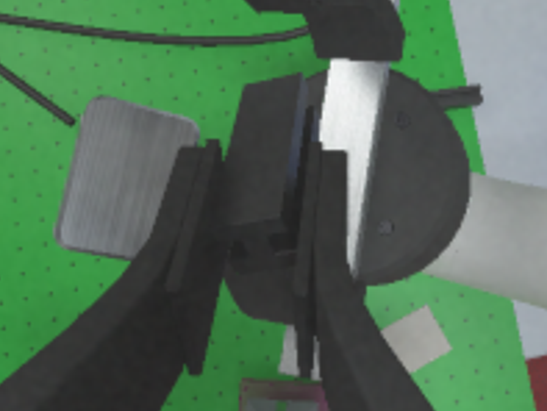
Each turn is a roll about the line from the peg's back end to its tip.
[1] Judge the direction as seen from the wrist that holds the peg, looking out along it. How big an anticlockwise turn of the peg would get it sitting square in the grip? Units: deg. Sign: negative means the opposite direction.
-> -17
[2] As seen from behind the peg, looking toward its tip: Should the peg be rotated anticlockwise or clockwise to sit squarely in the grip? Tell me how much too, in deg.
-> 17° clockwise
